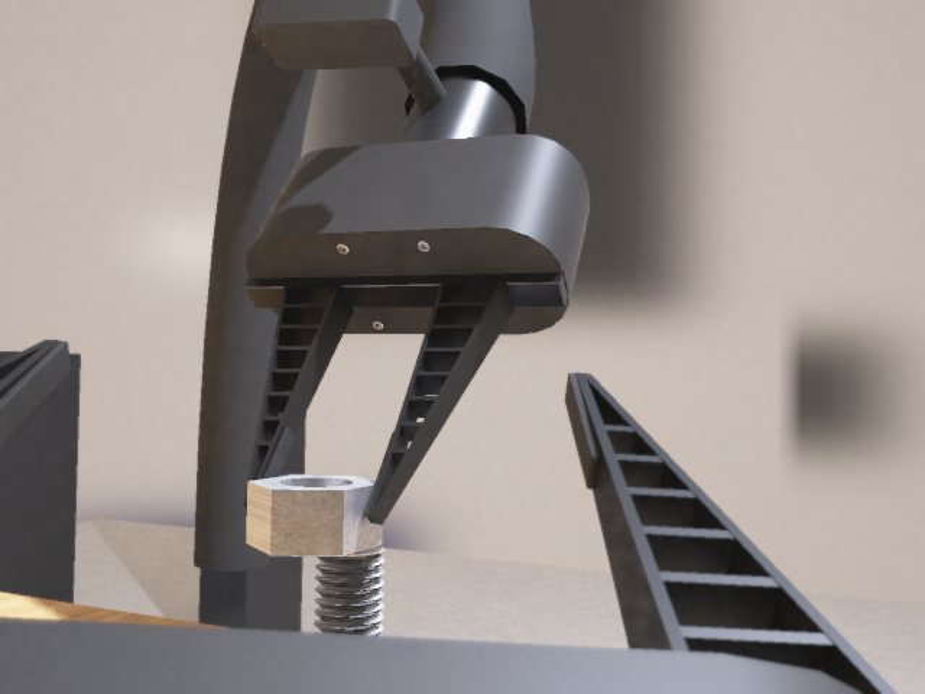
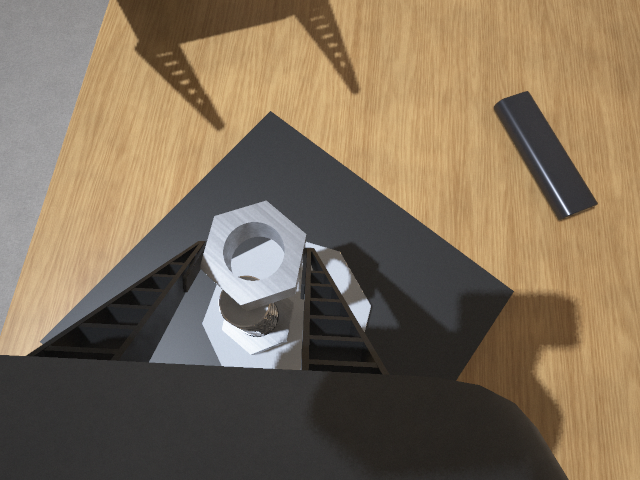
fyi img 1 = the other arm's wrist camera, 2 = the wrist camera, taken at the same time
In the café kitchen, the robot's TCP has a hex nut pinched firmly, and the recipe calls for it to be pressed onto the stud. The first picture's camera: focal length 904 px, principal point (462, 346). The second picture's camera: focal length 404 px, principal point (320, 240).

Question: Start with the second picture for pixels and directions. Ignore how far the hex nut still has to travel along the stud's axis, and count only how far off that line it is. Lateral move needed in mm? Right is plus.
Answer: -5.6 mm

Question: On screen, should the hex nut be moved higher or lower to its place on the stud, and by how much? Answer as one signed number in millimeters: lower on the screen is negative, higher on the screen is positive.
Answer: -16.7 mm
